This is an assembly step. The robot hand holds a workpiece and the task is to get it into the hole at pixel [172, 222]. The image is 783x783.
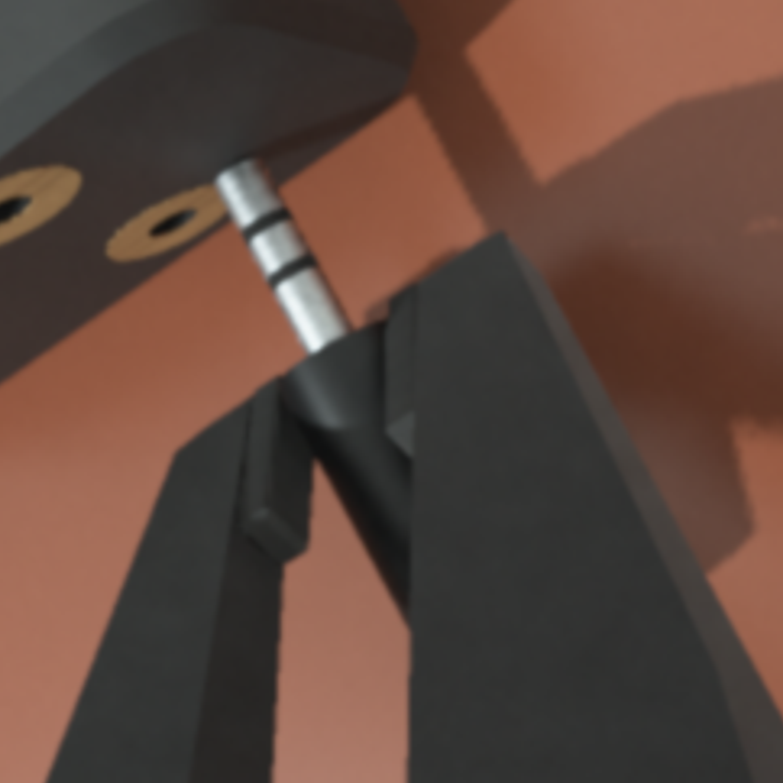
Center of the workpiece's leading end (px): (234,166)
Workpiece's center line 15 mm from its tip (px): (344,366)
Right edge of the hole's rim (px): (197,209)
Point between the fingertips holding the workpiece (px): (352,354)
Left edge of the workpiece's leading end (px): (218,175)
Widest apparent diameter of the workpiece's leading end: 38 px
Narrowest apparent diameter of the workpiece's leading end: 11 px
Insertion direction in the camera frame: [-0.46, -0.86, 0.23]
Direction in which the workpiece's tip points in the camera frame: [-0.48, -0.85, 0.21]
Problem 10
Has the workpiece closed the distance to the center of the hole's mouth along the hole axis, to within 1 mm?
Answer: Yes
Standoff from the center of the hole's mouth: 0.2 mm
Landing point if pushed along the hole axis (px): (233,164)
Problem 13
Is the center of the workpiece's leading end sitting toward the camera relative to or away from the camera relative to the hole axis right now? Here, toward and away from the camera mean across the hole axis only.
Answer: Toward
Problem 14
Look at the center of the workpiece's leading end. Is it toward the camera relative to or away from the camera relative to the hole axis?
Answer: Toward
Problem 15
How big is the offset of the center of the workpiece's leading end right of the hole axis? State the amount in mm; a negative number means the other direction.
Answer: 5.3
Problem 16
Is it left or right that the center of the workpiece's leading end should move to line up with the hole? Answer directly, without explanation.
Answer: Left
